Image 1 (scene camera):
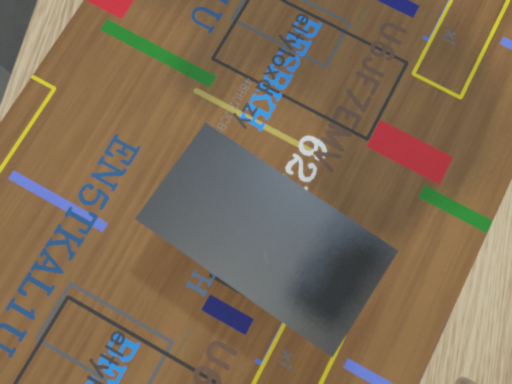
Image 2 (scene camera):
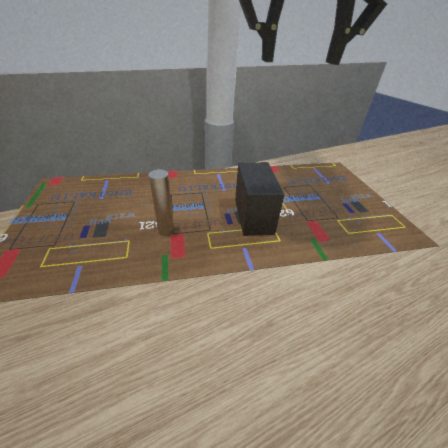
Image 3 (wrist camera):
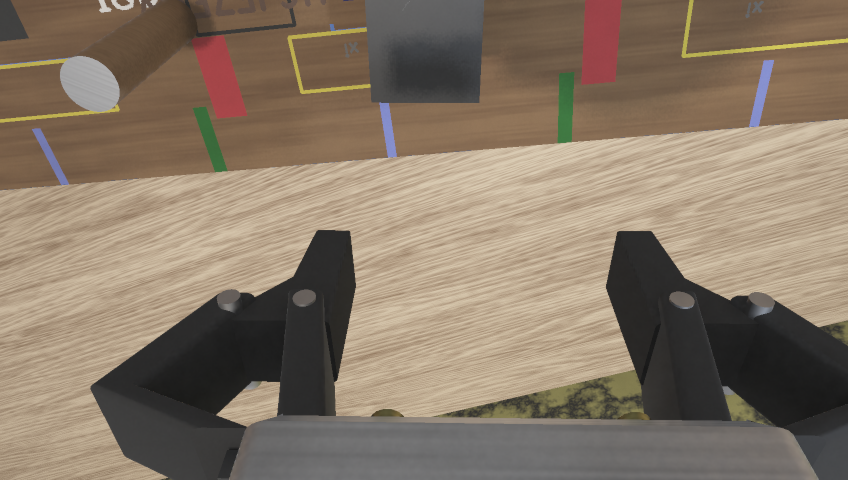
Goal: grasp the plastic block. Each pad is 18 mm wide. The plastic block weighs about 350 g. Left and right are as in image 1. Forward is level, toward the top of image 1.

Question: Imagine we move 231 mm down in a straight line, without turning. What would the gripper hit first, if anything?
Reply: The plastic block
